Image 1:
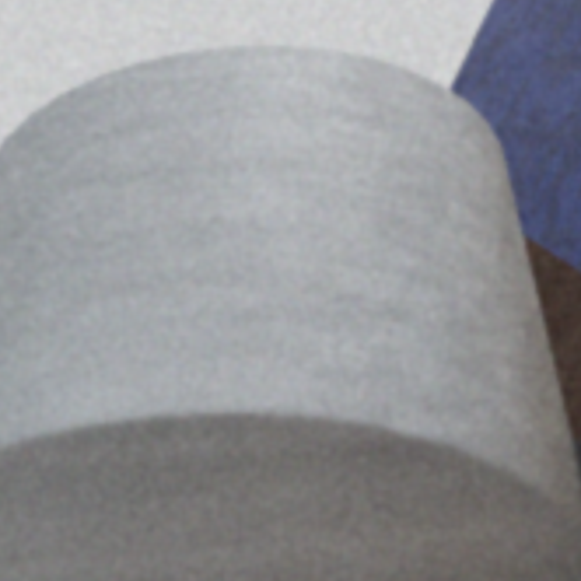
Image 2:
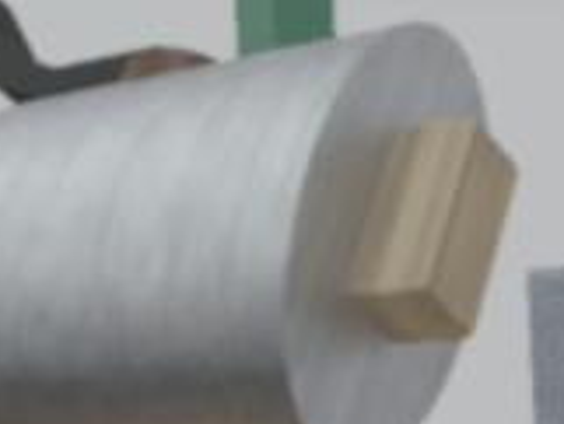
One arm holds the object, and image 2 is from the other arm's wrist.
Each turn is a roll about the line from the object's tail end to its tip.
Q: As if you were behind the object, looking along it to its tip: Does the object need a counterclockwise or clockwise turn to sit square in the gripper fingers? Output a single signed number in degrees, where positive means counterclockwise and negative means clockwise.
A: -4
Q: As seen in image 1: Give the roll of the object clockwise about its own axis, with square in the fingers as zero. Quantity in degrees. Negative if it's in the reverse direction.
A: -4
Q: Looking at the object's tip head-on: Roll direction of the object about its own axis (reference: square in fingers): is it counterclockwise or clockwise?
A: Clockwise
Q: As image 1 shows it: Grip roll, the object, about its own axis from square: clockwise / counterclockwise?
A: Counterclockwise
